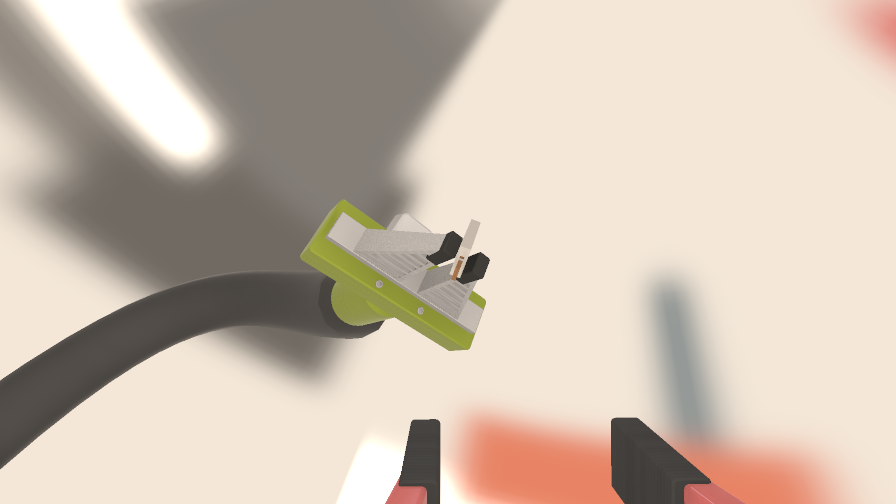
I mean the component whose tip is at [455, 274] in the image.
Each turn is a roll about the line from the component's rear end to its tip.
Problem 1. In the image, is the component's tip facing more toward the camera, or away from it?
Toward
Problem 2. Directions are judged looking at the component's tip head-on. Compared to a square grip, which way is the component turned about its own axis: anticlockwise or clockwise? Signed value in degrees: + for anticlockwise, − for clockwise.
24.0
